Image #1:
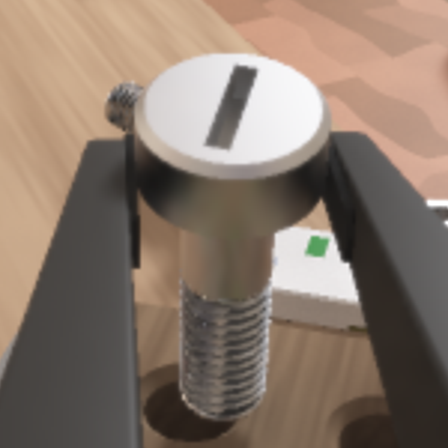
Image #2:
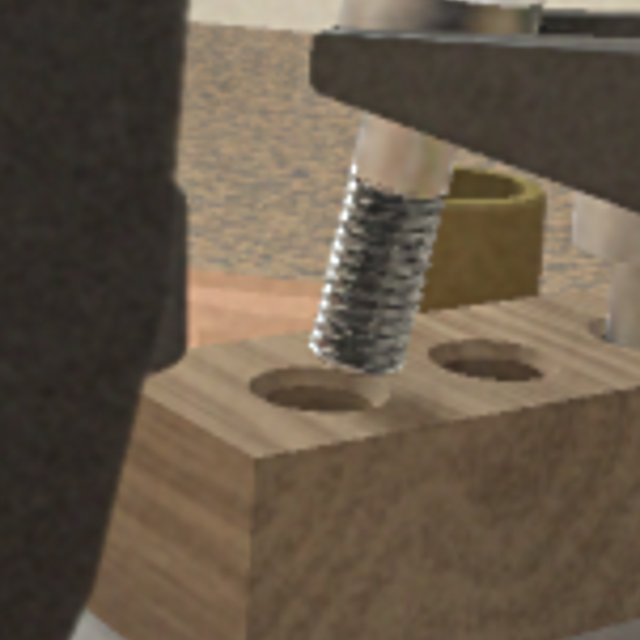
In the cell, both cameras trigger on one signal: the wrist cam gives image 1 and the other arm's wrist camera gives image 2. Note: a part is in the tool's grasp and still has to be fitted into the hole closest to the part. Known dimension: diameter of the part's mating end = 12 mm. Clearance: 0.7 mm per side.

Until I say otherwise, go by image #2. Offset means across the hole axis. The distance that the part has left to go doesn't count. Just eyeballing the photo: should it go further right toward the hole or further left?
It should go further left.
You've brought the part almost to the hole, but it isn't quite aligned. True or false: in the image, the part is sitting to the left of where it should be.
False
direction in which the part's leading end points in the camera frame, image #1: [0.02, 0.80, 0.60]
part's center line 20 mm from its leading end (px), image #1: (225, 287)
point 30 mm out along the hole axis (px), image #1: (191, 217)
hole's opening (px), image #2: (319, 389)
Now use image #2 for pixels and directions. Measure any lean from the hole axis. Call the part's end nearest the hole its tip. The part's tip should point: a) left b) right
b
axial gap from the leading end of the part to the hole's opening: 4 mm
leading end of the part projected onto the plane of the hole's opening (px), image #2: (354, 385)
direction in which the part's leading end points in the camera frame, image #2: [-0.21, 0.95, 0.24]
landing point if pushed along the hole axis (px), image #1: (221, 409)
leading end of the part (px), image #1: (221, 388)
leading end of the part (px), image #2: (356, 356)
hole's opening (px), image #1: (190, 400)
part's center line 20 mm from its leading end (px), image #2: (393, 203)
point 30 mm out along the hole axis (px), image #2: (334, 143)
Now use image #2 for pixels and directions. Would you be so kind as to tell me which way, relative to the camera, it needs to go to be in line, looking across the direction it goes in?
Toward the camera
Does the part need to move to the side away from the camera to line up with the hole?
No
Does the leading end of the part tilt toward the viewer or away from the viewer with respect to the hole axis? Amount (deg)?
away, 7 deg
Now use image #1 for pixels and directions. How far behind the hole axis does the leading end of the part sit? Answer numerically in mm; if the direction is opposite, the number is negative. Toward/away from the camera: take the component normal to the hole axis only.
-2
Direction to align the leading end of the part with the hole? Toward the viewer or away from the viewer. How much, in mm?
away, 2 mm
